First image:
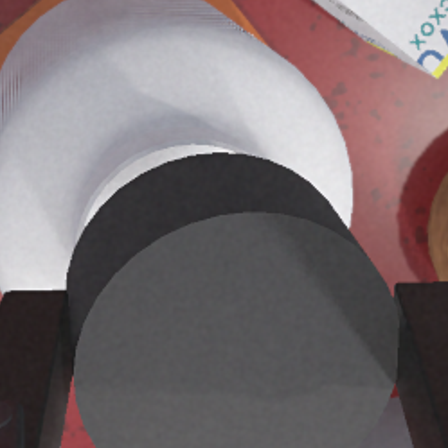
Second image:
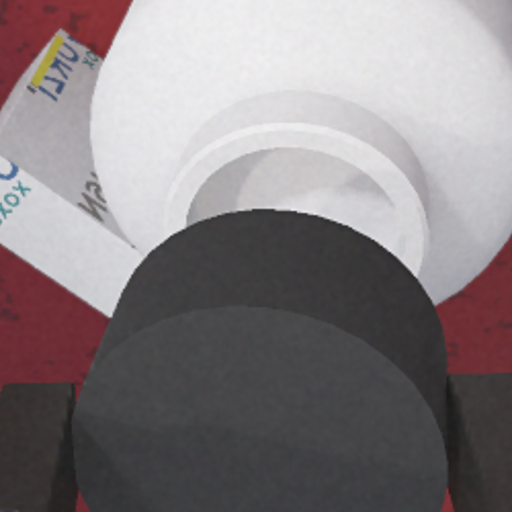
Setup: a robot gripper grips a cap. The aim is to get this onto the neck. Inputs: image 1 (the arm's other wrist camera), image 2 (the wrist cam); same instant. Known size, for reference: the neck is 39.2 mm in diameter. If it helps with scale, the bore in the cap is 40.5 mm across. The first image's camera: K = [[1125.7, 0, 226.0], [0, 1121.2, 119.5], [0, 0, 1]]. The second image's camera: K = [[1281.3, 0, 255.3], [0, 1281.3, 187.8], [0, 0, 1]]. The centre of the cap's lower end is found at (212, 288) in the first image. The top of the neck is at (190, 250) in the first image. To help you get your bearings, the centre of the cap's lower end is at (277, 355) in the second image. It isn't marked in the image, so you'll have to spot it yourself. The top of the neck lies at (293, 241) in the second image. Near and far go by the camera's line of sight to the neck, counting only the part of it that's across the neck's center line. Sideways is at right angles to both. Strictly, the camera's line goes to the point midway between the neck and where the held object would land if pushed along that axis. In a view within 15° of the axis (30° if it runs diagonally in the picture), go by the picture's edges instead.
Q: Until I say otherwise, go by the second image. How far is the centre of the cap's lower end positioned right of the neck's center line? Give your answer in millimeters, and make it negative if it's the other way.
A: +0.4

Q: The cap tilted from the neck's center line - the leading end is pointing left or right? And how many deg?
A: 1° right

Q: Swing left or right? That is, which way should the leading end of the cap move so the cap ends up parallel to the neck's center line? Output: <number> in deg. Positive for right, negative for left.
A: -1

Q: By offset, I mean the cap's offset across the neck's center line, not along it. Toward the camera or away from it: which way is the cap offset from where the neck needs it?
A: Away

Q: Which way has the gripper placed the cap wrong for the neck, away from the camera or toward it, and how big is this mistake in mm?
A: Away from the camera, 2.0 mm.

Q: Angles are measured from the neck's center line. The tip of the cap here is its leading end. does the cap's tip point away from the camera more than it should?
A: yes

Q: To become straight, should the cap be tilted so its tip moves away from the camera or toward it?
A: It should be tilted so its tip moves toward the camera.

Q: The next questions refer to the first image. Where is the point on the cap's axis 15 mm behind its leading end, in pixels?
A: (230, 337)

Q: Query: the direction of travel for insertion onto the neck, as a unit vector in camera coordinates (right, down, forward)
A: [-0.18, -0.22, 0.96]

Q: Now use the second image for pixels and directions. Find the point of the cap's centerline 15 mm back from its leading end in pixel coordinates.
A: (263, 426)

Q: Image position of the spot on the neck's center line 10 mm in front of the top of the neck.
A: (286, 282)

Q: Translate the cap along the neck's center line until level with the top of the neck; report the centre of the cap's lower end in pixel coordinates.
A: (294, 253)

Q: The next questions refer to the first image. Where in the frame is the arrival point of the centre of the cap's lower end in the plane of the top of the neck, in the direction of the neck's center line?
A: (189, 239)

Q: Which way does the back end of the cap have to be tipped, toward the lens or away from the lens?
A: Toward the lens
